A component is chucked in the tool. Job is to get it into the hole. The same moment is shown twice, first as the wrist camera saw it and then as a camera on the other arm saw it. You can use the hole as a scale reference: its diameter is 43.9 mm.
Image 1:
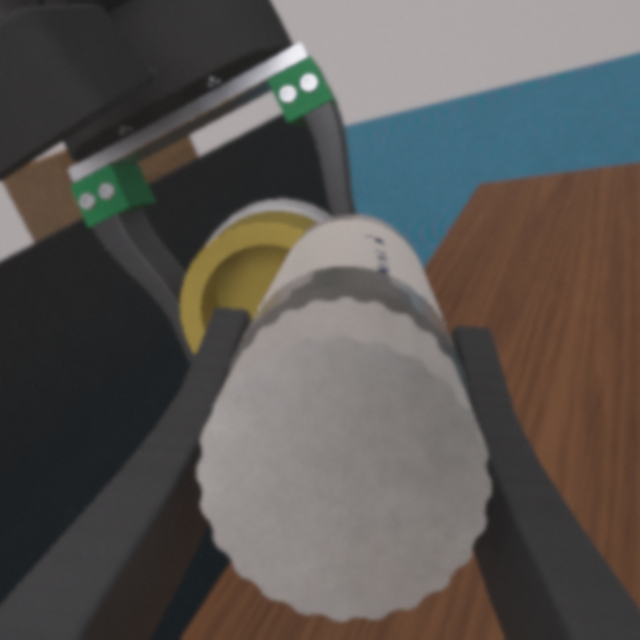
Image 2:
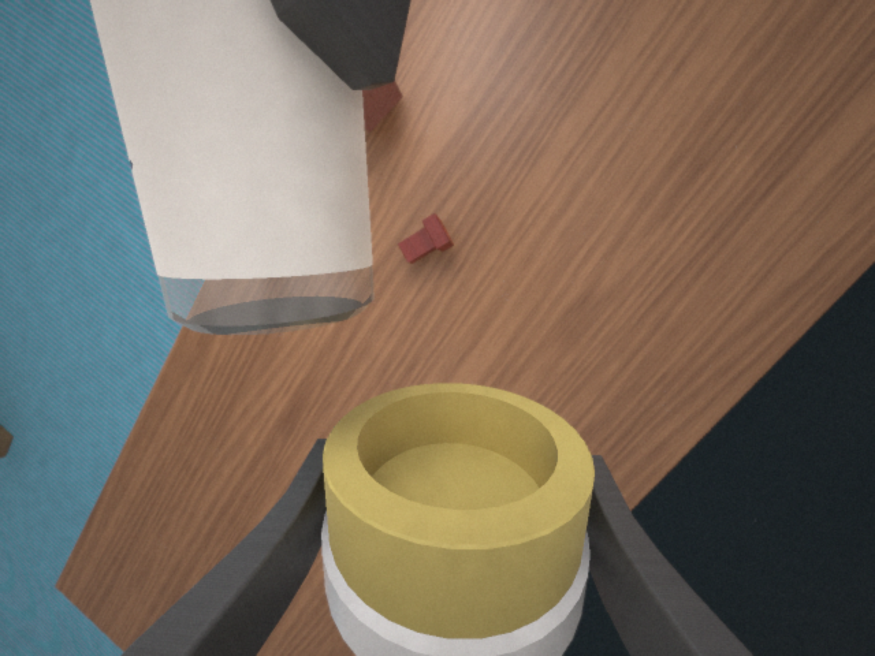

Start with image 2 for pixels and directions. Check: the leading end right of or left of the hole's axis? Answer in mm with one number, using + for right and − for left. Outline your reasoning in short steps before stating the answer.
Leading end at (284, 311), hole at (455, 434)
Gap along the axis ≈ 28.7 mm
Pushed straight in, it lands at (297, 441)
Its miss has a component of 159.0 px left
Scale that way ≈ 4.59 px/mm
Offset = 159.0 / 4.59 = 34.6 mm
Final answer: -34.6
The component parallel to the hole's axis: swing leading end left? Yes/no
Yes
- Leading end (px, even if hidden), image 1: (352, 281)
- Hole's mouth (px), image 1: (268, 311)
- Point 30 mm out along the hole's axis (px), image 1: (246, 361)
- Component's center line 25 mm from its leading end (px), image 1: (350, 321)
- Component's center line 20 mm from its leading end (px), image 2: (268, 201)
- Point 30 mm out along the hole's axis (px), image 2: (460, 304)
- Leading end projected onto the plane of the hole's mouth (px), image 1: (354, 247)
